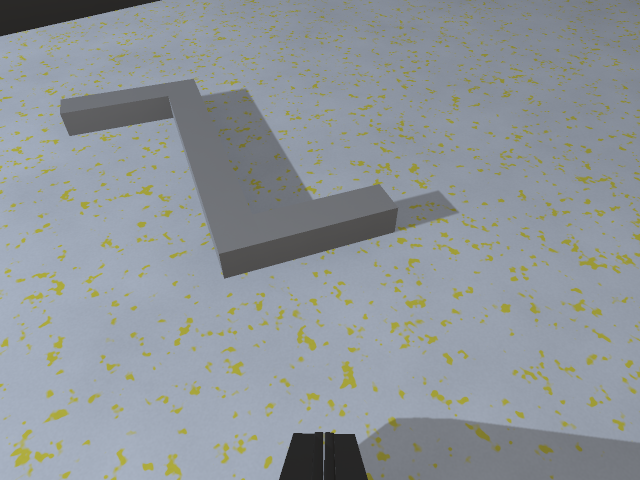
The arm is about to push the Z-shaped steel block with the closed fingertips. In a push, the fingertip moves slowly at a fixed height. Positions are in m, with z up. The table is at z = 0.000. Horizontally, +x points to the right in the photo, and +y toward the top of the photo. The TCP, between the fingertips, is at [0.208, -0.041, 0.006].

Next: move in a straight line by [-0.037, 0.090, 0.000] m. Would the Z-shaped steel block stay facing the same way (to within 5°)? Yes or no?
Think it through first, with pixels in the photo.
The push goes from [323, 461] to [225, 216].
In the photo, it goes mostly up.
The center of mass is at [205, 157].
The push's line passes through the center of mass.
Pushing up, through the center of mass, slides it with almost no turn.
Answer: Yes

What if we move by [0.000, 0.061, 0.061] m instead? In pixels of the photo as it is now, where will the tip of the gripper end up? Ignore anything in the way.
[323, 105]

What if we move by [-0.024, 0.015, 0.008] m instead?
[228, 388]

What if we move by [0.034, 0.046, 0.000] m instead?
[430, 307]
